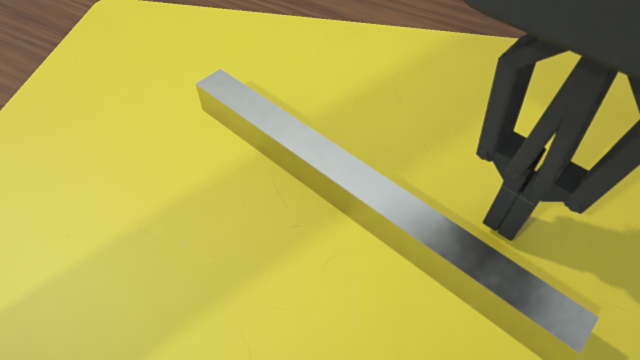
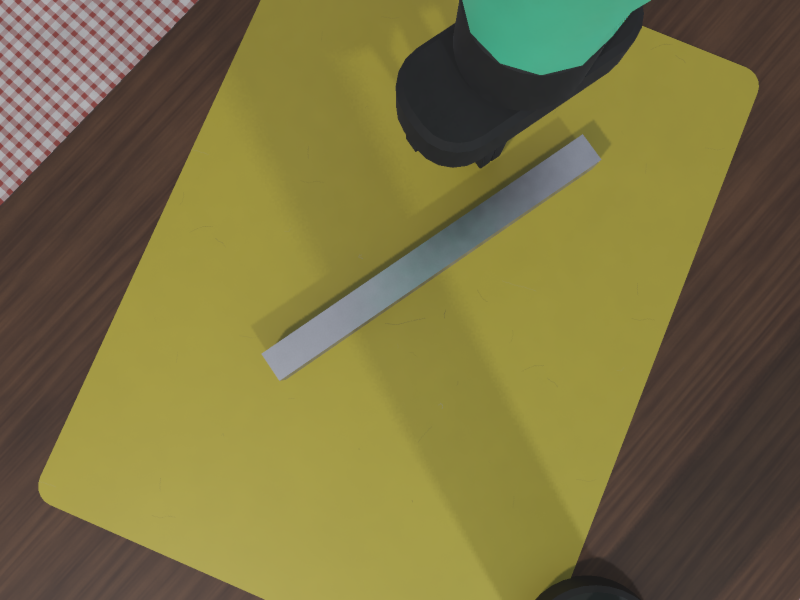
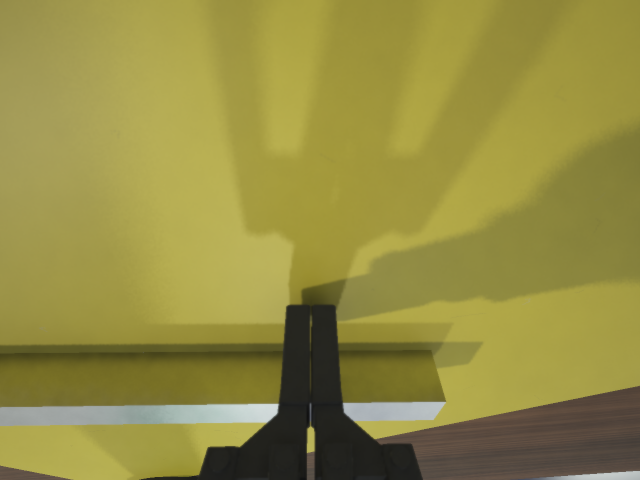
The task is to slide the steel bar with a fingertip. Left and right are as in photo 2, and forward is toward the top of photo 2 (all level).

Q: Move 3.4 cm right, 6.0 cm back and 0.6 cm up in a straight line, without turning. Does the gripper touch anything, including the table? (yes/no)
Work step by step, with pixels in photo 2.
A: Path of the gripper's tip: [481, 149] to [538, 239]
Height above the table: 0.5 cm to 1.1 cm
After 2.2 cm, a finger hits the steel bar at [513, 182].
Answer: yes
